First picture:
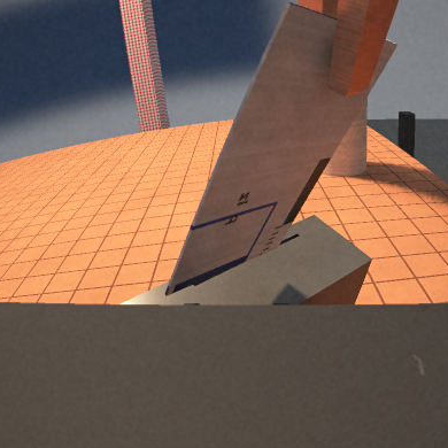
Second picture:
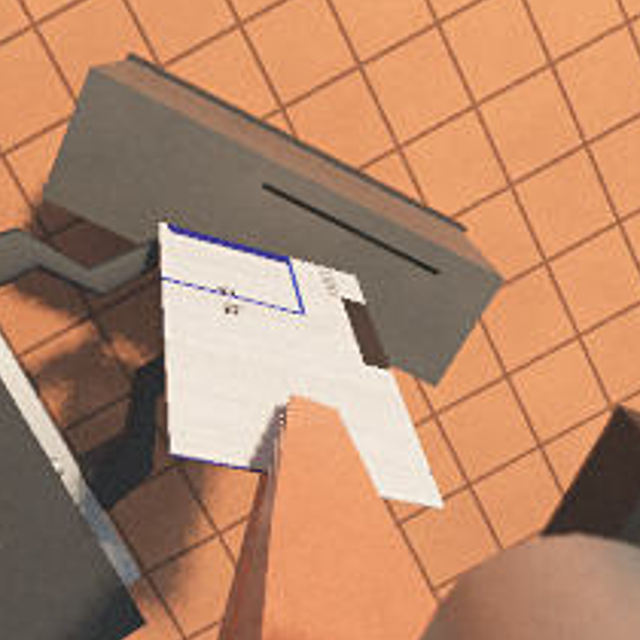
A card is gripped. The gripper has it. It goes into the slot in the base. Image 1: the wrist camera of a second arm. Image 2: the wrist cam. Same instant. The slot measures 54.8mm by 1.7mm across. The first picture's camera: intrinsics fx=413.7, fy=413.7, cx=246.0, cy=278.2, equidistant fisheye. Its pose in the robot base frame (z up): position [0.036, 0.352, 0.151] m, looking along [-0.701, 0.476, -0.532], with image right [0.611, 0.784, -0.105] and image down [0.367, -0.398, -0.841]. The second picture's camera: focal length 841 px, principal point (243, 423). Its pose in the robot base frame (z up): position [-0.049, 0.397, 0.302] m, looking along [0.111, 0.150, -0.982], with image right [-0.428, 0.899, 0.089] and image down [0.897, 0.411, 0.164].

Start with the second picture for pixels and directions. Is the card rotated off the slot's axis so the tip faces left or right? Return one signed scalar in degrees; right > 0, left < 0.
-8

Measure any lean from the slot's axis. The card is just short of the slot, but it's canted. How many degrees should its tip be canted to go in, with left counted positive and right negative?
-8°

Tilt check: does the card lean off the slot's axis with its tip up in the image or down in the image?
Up

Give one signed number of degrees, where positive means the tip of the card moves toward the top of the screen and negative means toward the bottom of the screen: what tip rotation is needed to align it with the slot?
-15

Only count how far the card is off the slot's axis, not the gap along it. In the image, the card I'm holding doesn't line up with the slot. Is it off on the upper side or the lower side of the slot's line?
lower

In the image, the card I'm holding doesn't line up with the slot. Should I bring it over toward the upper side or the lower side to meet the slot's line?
upper

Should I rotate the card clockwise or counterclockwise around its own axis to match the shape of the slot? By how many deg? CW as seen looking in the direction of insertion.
7° clockwise

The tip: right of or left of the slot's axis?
Left
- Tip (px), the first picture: (227, 268)
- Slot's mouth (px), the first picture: (250, 257)
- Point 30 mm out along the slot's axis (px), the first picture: (257, 196)
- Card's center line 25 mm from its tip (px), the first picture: (256, 212)
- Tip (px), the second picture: (260, 250)
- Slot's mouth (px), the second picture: (352, 230)
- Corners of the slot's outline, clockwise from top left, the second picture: (266, 183), (438, 270), (435, 275), (264, 189)
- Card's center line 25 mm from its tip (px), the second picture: (271, 302)
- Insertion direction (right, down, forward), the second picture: [0.04, -0.42, 0.91]
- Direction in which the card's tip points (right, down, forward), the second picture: [-0.10, -0.64, 0.76]
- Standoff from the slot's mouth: 16 mm
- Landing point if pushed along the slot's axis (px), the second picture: (261, 237)
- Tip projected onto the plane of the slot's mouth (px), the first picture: (225, 299)

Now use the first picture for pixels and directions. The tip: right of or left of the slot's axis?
Left
